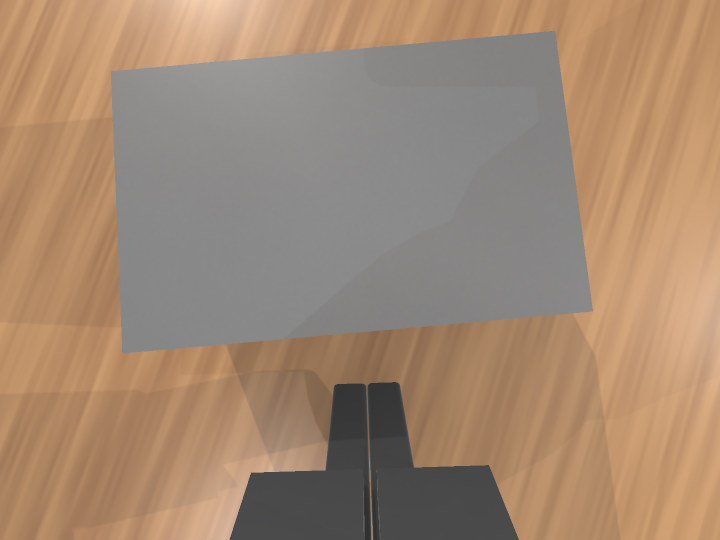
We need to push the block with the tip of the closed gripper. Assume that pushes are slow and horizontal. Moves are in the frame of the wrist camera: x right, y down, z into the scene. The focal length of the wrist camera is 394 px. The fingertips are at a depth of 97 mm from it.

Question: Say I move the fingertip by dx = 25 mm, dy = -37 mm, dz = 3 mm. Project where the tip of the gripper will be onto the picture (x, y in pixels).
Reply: (465, 262)

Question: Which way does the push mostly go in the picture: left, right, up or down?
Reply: up

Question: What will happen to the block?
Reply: It slides, and turns counterclockwise by about 25° (seen from above).

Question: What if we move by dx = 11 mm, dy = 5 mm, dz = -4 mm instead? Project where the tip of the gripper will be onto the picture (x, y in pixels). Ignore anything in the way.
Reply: (416, 443)

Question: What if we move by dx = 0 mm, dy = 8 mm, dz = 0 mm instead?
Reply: (366, 446)
